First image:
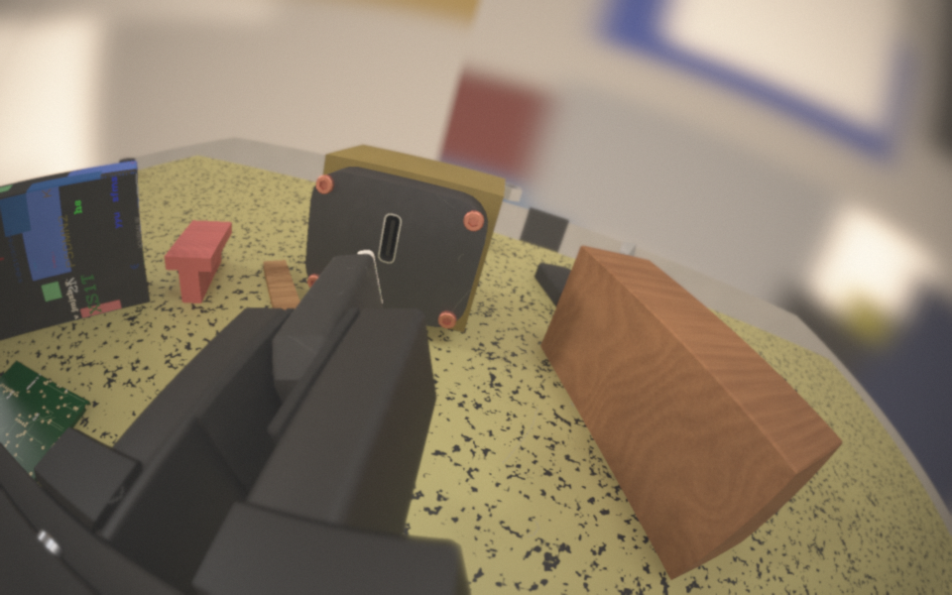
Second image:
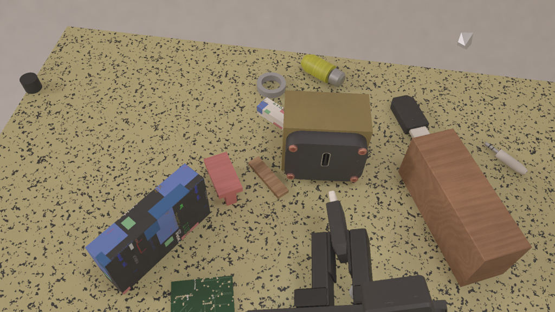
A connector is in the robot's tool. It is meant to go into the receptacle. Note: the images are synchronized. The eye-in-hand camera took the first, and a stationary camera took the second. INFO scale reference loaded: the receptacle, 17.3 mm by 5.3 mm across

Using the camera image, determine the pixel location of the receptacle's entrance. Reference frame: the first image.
(389, 238)

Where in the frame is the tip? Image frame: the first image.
(370, 279)

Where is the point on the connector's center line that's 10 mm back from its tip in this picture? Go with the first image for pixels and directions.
(361, 297)

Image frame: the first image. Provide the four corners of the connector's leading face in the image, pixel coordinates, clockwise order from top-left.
(356, 250), (373, 249), (383, 306), (367, 307)

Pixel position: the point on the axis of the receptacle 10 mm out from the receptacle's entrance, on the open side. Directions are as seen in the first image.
(380, 248)

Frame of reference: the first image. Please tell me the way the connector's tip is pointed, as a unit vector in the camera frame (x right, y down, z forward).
[-0.02, -0.48, 0.88]

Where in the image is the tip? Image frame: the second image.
(333, 196)

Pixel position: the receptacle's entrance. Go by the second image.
(325, 159)

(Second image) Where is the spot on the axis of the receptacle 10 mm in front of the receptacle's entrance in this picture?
(325, 170)

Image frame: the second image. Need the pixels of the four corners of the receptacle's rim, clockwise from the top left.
(323, 153), (330, 153), (327, 166), (321, 165)

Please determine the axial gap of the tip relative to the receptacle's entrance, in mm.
34.1 mm

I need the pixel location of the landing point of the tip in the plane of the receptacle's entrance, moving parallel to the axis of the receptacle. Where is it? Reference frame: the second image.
(331, 158)

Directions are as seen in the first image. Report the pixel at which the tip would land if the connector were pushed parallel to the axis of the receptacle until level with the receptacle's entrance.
(403, 238)

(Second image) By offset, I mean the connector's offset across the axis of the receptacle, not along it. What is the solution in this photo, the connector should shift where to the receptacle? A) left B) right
A

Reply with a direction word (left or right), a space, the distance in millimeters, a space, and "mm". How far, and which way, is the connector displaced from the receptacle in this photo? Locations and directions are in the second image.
right 4.9 mm

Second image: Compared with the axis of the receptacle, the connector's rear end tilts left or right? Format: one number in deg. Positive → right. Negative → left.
6.3

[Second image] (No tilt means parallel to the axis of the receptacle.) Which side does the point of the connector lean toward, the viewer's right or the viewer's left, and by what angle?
The viewer's left, 6.3°

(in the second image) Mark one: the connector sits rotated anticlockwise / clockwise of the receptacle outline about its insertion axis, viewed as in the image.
anticlockwise

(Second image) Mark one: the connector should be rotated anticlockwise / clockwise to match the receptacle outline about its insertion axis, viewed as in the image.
clockwise

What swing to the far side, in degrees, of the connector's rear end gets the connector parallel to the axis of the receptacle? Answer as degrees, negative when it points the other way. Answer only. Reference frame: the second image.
-0.7

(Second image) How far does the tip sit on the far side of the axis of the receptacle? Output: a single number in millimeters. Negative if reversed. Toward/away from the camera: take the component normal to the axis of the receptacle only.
-0.8

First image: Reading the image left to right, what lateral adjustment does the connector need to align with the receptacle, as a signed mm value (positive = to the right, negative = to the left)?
-4.9 mm

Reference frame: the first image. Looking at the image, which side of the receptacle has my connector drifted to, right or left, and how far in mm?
Right, 4.9 mm
